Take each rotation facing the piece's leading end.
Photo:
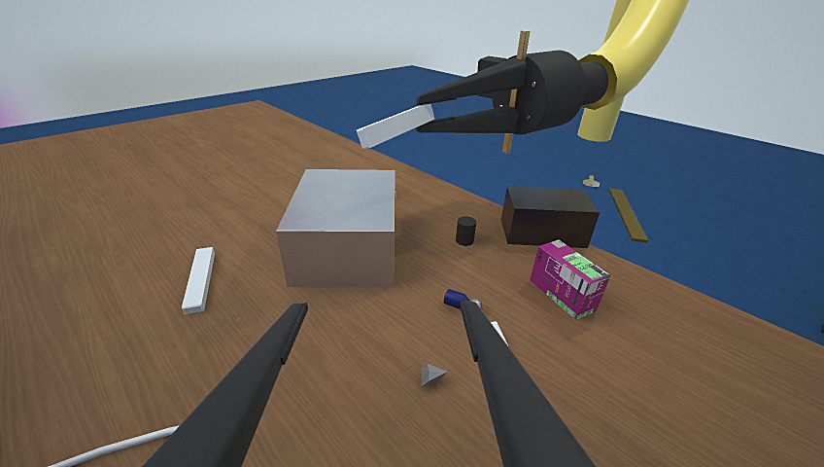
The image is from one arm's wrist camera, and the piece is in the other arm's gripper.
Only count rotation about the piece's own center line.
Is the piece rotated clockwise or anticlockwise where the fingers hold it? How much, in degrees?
22° anticlockwise
